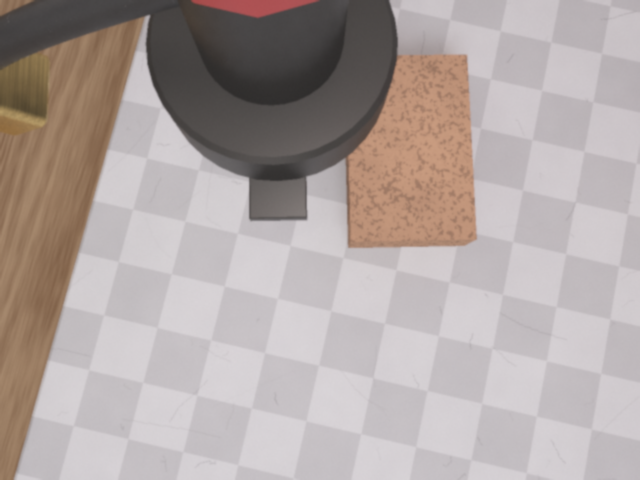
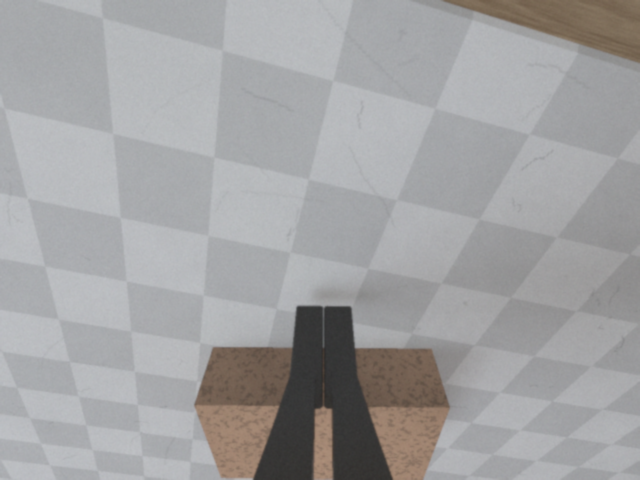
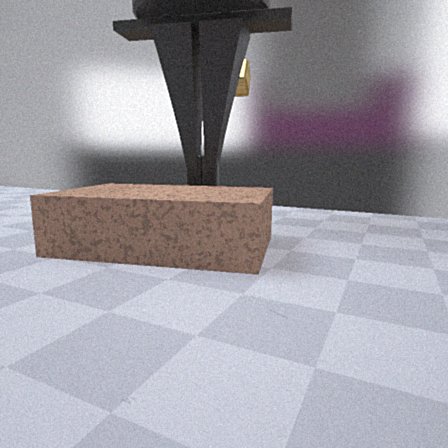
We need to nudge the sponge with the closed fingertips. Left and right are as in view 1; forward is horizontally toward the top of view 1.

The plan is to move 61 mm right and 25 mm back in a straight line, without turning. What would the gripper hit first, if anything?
The sponge
